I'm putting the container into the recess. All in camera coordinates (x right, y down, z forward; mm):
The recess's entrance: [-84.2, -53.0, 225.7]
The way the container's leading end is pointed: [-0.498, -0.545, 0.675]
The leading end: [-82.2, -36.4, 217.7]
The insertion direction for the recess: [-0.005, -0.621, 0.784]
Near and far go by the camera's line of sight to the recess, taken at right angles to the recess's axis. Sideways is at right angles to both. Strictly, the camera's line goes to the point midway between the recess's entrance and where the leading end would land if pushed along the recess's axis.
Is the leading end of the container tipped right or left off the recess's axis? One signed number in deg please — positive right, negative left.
-23
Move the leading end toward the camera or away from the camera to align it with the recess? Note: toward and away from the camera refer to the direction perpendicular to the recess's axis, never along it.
Toward
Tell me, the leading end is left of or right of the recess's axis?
Right
